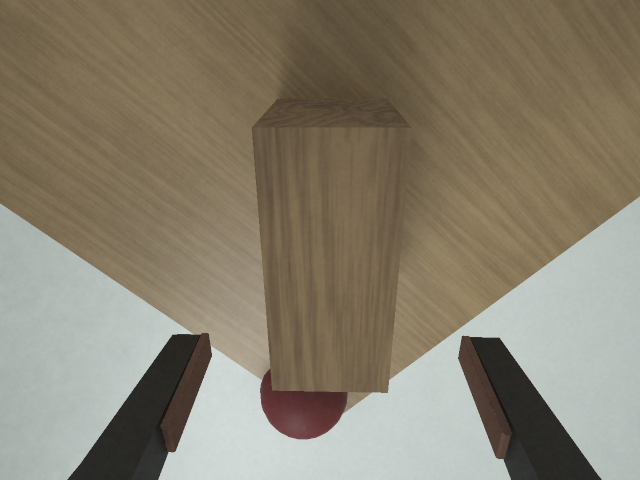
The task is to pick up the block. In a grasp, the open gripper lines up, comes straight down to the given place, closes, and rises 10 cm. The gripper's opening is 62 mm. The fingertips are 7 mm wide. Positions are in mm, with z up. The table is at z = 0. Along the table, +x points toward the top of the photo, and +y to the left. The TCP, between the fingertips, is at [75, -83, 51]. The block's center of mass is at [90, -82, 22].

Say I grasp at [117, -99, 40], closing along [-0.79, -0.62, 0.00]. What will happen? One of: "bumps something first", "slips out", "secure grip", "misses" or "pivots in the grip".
slips out
